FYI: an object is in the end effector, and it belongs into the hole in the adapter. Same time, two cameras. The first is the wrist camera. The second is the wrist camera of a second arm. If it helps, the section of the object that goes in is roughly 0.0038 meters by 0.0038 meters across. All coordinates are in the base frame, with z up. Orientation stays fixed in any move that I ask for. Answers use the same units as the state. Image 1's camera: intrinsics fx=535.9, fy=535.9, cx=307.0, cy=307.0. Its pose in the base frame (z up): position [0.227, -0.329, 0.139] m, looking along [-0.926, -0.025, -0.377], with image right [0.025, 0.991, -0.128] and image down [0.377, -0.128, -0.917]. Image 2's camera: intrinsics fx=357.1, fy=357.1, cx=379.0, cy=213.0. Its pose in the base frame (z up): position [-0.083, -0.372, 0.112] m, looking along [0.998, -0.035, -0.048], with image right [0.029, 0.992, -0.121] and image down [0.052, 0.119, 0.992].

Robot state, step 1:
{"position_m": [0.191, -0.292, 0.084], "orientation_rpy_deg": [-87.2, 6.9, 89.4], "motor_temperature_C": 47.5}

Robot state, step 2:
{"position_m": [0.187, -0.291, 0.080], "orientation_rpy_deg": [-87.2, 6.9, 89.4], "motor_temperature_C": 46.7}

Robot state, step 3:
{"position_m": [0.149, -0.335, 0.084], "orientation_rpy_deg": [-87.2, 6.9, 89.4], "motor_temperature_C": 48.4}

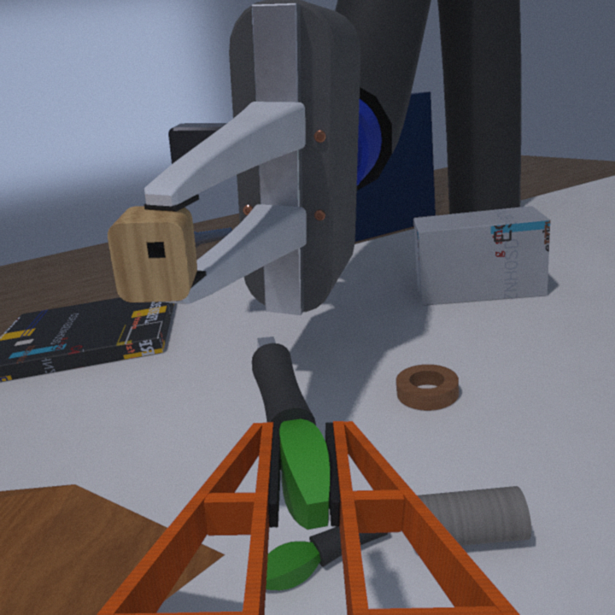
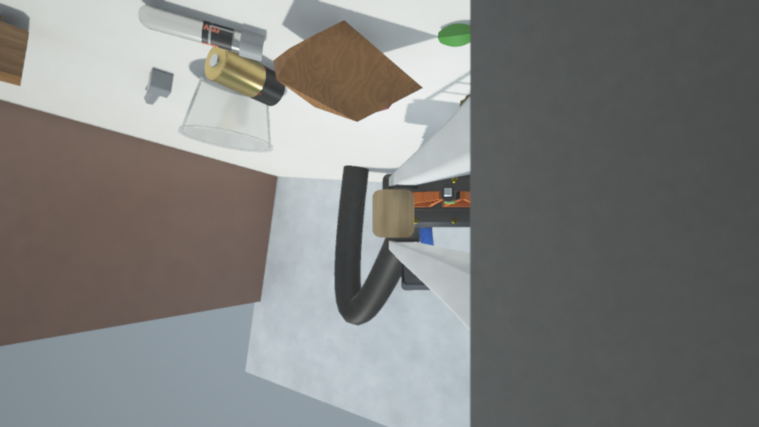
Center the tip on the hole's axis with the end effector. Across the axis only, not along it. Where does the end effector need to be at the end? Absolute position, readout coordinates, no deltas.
[0.151, -0.360, 0.103]
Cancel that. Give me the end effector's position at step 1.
[0.191, -0.292, 0.084]
